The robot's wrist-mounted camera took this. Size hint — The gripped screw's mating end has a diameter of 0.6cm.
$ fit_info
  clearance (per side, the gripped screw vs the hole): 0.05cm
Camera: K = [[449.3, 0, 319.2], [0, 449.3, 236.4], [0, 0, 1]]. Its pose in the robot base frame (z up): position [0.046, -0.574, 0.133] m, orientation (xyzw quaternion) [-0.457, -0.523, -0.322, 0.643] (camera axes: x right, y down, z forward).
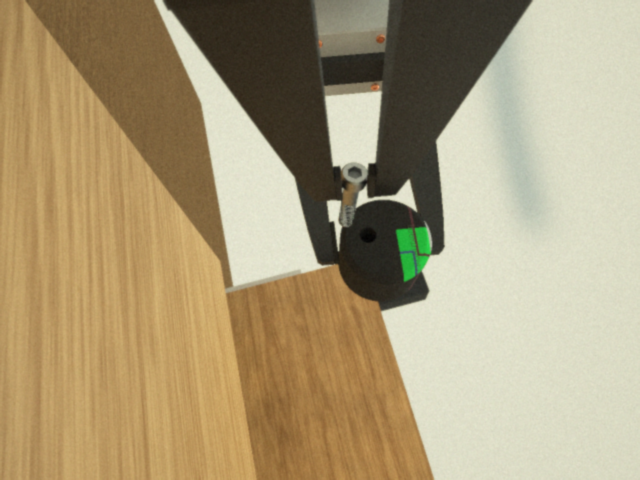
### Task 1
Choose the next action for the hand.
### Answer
Tilt the gripped screw's rear end 3° left and 5° to the near side, pivoting on its tip. Move the gripped screw 10.0 mm right and 1.9 mm to the near side. Then push it straight in.

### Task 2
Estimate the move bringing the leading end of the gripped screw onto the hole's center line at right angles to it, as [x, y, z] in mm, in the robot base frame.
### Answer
[5.8, 0.4, 8.3]

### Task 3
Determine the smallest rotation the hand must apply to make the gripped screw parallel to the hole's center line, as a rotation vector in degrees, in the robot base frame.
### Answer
[4, 0, 4]

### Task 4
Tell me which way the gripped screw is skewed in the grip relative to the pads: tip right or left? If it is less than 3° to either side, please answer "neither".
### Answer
left

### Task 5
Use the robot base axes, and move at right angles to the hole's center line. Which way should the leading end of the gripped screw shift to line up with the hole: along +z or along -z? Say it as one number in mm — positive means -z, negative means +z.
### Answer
-8.3
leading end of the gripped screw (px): (345, 221)
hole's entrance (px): (368, 235)
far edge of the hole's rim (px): (369, 227)
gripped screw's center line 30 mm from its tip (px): (353, 178)
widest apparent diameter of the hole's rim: 17 px
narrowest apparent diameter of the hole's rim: 16 px
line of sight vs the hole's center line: 24°
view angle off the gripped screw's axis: 30°
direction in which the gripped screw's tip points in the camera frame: [-0.05, 0.46, 0.89]
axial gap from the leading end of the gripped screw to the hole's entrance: 6.0 mm
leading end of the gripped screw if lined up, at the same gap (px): (369, 229)
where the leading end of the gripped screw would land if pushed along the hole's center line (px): (344, 227)
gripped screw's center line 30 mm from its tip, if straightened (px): (348, 183)
